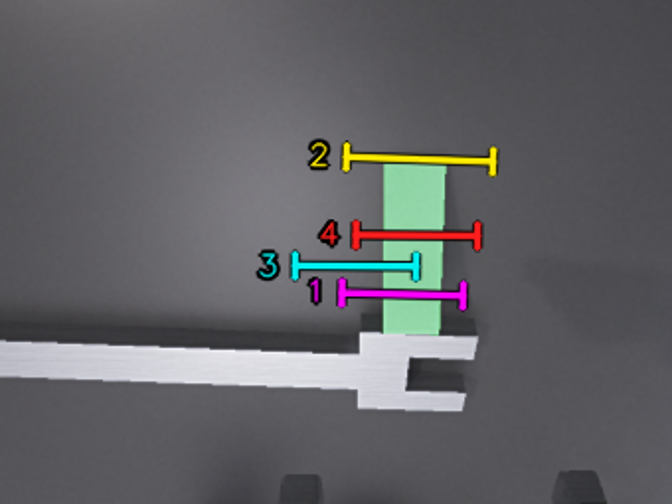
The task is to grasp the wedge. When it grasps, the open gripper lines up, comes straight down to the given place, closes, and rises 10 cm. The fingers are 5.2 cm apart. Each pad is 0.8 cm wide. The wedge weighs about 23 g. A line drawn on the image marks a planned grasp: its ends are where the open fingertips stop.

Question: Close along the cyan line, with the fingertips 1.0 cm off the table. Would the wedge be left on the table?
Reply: Yes
